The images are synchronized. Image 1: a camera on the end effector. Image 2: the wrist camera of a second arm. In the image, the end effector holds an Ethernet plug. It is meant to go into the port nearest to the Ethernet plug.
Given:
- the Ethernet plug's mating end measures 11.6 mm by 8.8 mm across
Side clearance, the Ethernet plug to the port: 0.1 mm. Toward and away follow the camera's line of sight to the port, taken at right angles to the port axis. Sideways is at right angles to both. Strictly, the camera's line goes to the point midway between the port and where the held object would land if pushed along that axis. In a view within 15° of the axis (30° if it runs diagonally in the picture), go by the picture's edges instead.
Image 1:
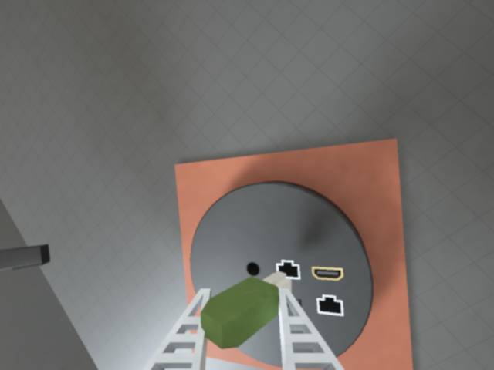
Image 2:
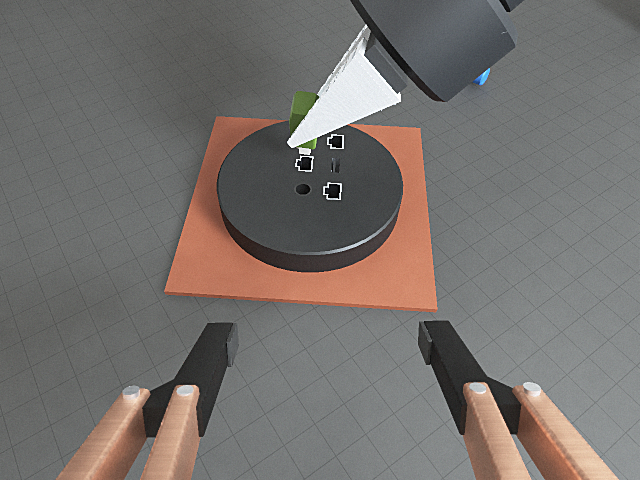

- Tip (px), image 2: (306,145)
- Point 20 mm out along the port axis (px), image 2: (305,139)
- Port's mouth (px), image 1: (288,271)
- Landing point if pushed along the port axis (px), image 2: (306,163)

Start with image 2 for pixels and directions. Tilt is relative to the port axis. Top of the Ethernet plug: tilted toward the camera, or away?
Toward

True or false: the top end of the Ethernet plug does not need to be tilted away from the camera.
False
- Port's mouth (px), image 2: (305,163)
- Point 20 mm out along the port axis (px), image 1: (280,286)
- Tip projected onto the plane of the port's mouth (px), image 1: (288,271)
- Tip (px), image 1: (282,282)
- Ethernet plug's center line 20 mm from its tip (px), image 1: (258,298)
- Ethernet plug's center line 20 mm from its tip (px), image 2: (305,129)

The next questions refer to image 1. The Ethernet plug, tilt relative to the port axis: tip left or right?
Right

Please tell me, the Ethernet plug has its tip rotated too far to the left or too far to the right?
Too far to the right.
